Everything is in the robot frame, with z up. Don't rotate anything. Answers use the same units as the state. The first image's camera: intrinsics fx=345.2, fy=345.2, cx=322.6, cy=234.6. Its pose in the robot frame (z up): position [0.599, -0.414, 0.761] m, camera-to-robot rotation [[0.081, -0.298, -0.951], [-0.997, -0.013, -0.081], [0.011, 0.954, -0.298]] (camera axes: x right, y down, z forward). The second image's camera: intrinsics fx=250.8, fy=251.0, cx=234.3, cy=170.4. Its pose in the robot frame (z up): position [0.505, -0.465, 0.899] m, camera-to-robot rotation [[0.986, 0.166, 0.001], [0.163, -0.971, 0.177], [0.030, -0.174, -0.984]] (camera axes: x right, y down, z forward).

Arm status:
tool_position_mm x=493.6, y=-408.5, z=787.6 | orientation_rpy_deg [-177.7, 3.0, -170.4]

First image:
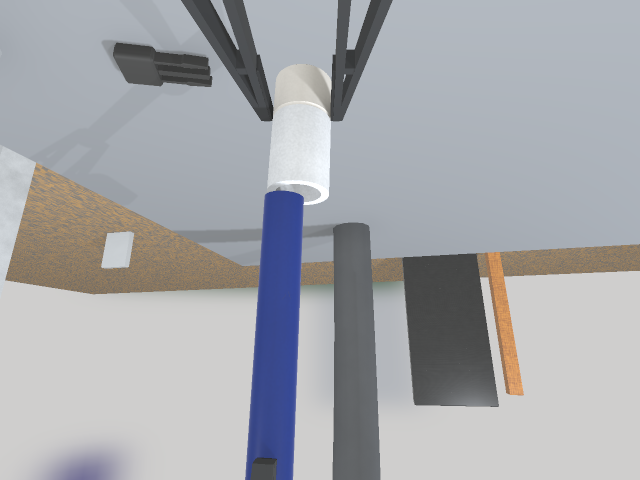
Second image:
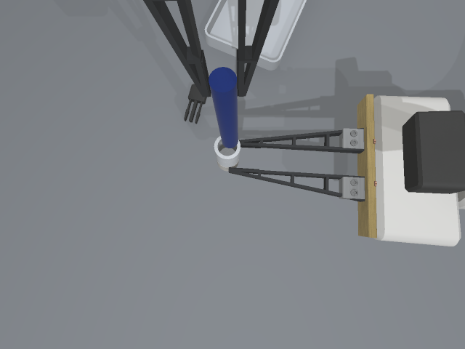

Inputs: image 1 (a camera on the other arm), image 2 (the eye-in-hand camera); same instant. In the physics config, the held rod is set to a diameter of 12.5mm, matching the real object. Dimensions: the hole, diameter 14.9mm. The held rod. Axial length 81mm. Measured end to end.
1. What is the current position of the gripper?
x=493.6, y=-408.5, z=787.6
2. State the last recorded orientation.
[-177.7, 3.0, -170.4]
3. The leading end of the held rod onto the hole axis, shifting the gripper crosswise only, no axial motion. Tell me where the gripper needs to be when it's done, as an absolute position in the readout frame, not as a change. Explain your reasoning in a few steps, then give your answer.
Now at x=493.6, y=-408.5, z=787.6
Move by x=-1.3, y=-4.3, z=0.1
x: 493.6 - 1.3 = 492.3
y: -408.5 - 4.3 = -412.8
z: 787.6 + 0.1 = 787.7
Answer: x=492.3, y=-412.8, z=787.7
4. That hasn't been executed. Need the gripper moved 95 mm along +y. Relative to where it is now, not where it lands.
x=0.0, y=95.0, z=0.0
